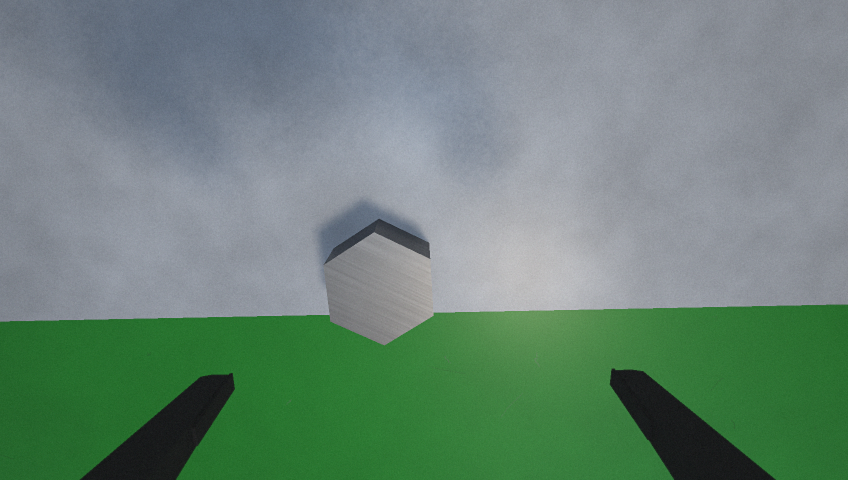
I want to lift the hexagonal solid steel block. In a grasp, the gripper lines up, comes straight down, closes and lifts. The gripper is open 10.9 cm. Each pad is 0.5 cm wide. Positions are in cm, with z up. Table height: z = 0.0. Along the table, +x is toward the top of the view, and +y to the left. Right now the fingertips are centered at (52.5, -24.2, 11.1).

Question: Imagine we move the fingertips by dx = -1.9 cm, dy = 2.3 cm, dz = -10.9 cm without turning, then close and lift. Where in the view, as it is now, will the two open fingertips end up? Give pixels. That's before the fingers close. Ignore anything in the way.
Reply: (274, 294) and (482, 292)

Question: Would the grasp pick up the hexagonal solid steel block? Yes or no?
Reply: Yes

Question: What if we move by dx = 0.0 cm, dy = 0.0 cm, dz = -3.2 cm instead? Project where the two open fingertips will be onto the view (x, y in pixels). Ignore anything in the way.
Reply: (268, 329) and (574, 326)

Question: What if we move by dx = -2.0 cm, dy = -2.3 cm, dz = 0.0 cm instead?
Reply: (317, 438) and (677, 433)
